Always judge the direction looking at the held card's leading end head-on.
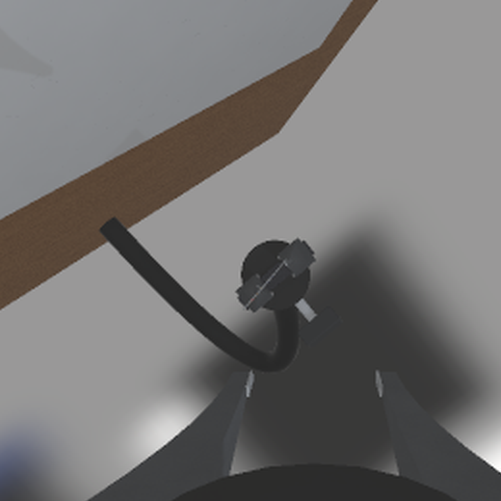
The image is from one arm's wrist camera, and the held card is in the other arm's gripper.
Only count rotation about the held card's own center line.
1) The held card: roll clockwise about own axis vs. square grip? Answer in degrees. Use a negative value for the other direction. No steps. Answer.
-8.7

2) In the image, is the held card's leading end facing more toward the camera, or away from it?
toward
